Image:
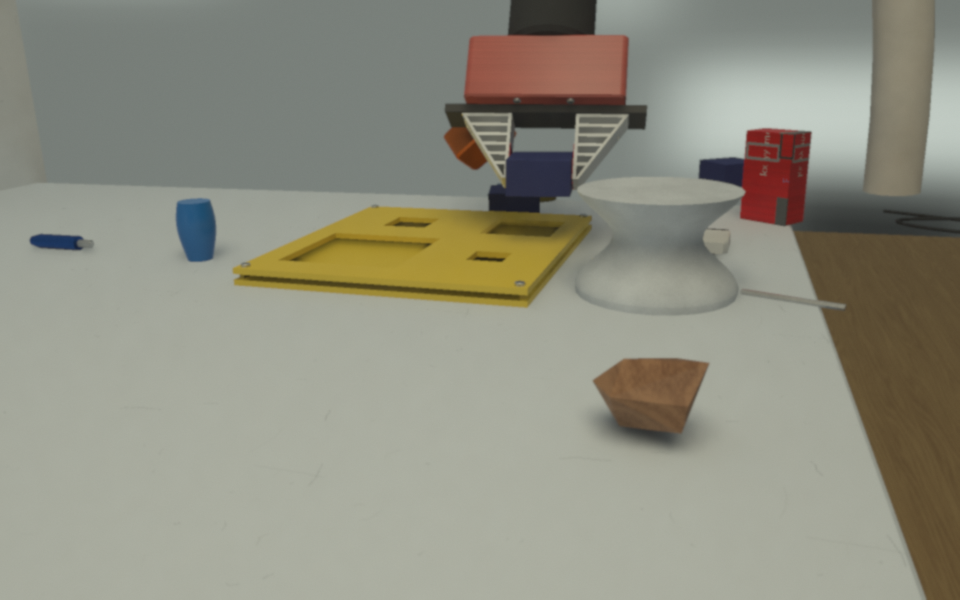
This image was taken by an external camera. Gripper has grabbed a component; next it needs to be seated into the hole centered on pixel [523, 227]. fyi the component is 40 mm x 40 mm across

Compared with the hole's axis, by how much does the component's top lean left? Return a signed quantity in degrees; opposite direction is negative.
0
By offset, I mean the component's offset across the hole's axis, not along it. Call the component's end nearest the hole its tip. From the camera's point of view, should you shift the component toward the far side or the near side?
The far side
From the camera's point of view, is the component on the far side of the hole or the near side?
The near side
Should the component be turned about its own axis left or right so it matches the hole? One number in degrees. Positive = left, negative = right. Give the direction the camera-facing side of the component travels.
8
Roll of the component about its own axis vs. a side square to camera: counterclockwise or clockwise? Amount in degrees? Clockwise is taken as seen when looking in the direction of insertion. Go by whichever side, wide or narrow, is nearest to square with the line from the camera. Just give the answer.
clockwise, 6°
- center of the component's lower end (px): [540, 191]
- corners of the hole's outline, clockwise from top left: [482, 232], [501, 219], [562, 222], [548, 236]
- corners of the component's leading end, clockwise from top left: [513, 185], [574, 186], [570, 197], [505, 196]
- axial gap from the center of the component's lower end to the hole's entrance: 32 mm
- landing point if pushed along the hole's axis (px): [540, 239]
